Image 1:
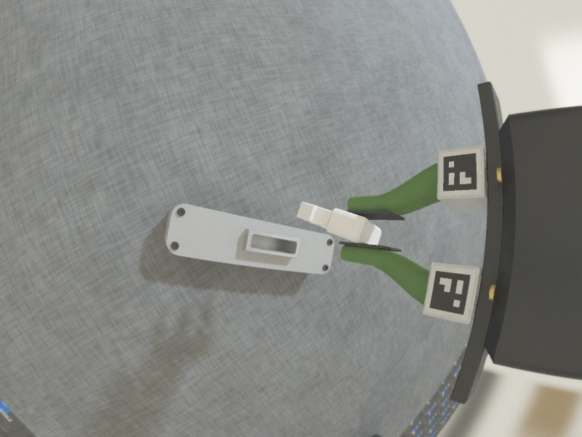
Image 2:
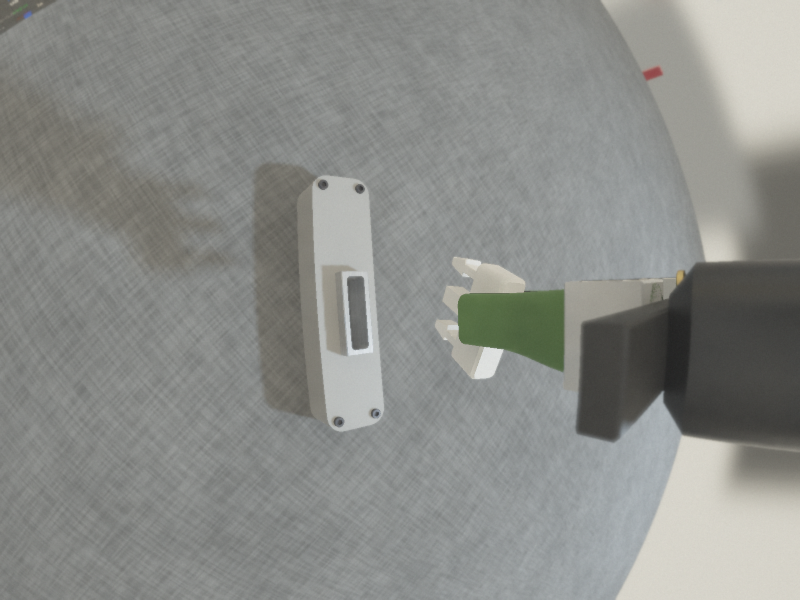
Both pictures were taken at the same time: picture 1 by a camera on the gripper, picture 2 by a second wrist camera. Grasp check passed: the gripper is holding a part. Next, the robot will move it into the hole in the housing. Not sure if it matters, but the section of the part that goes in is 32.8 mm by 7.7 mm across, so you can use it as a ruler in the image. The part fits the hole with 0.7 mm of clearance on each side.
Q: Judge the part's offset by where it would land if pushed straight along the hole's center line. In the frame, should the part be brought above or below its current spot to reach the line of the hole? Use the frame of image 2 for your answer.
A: Below
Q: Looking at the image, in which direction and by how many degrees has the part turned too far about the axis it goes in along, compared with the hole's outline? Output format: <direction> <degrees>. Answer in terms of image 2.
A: clockwise 4
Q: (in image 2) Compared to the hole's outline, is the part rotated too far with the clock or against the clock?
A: with
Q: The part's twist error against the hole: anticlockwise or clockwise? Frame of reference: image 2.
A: The twist error is clockwise.
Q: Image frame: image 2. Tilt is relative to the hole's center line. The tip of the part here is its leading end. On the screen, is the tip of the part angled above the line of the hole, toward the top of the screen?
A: Yes
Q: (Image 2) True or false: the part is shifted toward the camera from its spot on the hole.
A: False
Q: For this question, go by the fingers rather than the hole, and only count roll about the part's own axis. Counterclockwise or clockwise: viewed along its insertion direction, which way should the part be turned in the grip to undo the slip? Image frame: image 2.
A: It should be turned counterclockwise in the grip.
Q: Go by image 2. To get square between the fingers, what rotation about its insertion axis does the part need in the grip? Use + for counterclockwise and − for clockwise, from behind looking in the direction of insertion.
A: 2°
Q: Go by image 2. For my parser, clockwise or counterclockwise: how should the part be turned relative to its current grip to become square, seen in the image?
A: counterclockwise
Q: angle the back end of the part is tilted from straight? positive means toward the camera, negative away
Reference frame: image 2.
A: +14°
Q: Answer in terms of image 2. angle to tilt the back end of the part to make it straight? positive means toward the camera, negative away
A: -14°
